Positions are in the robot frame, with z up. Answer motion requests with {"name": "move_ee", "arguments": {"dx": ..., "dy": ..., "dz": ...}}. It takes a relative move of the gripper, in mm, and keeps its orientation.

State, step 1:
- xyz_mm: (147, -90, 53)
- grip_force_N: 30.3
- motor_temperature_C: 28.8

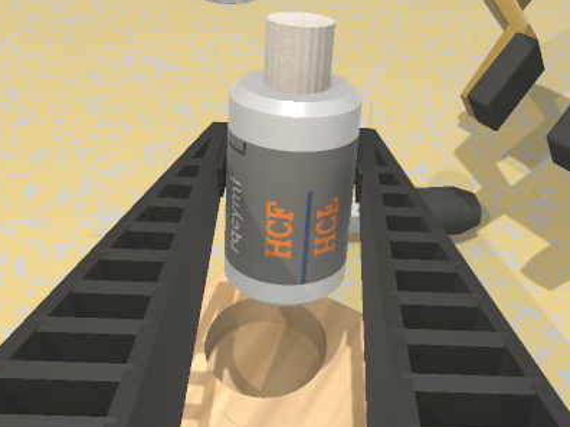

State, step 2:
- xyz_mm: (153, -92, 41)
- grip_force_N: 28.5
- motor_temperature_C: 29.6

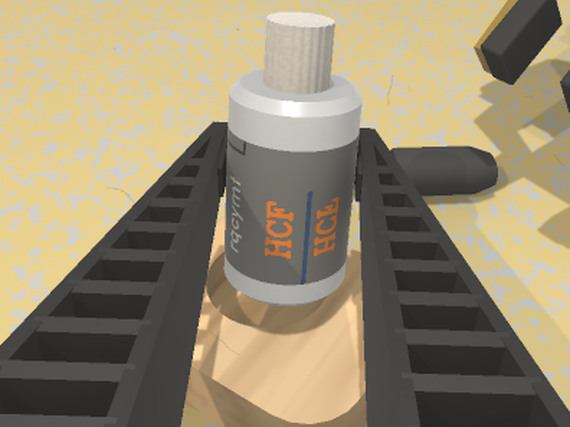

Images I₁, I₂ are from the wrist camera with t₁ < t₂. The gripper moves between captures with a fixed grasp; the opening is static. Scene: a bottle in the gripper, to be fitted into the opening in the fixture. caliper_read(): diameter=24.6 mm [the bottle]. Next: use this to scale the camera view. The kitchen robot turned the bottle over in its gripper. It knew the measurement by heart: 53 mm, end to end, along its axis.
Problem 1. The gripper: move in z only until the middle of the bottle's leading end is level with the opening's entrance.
{"name": "move_ee", "arguments": {"dx": 0, "dy": 0, "dz": -3}}
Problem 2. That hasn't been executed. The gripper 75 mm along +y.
{"name": "move_ee", "arguments": {"dx": 0, "dy": 75, "dz": 0}}
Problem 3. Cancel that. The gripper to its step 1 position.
{"name": "move_ee", "arguments": {"dx": -6, "dy": 2, "dz": 12}}
